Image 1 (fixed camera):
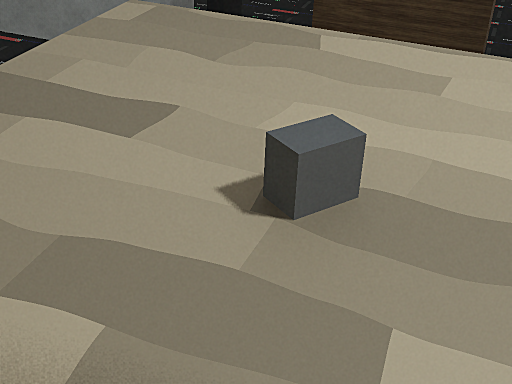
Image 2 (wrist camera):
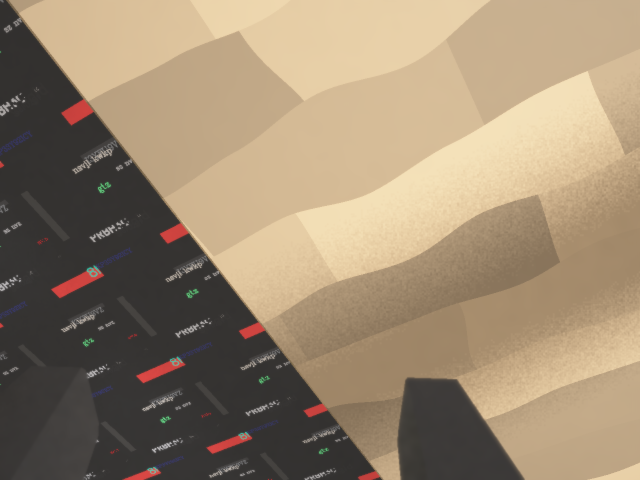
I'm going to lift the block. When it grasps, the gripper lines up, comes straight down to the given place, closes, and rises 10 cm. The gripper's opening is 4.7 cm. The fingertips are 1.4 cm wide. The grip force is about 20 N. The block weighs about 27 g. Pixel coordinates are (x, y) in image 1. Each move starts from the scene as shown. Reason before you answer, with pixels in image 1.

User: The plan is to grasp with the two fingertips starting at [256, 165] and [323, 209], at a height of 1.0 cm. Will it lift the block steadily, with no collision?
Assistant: Way in: clear.
The fingers overlap it by 2.3 cm from their tips.
Width at the pads: 2.4 cm
Once gripped, the pads press on it head-on.
Weight: about 27 g
Center of mass: [313, 165], 1.5 cm horizontally from the middle of where it's gripped
The pads can hold that.
Answer: Yes.

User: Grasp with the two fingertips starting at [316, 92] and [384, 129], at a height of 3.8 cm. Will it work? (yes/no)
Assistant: Way in: clear.
Between the pads: nothing. They close 0.5 cm short of it.
Answer: no

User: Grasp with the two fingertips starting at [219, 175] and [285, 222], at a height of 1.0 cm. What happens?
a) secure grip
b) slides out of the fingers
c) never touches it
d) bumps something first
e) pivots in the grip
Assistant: Way in: clear.
Between the pads: nothing. They close 0.7 cm to the side of it.
Answer: c

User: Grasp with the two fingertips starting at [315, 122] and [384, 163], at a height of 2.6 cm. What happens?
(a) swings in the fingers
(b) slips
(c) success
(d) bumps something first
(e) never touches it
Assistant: Way in: clear.
The fingers overlap it by 0.8 cm from their tips.
Width at the pads: 2.3 cm
Once gripped, the pads press on it head-on.
Weight: about 27 g
Center of mass: [313, 165], 1.6 cm horizontally from the middle of where it's gripped
The pads can hold that.
Answer: c

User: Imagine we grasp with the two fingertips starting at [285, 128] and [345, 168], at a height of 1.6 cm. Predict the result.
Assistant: Way in: a finger hits the block at [363, 135].
Answer: A finger hits the block on the way in.

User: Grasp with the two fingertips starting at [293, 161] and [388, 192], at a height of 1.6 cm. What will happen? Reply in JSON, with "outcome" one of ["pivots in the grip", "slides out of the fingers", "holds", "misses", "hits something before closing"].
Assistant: Way in: a finger hits the block at [281, 128].
Answer: {"outcome": "hits something before closing"}
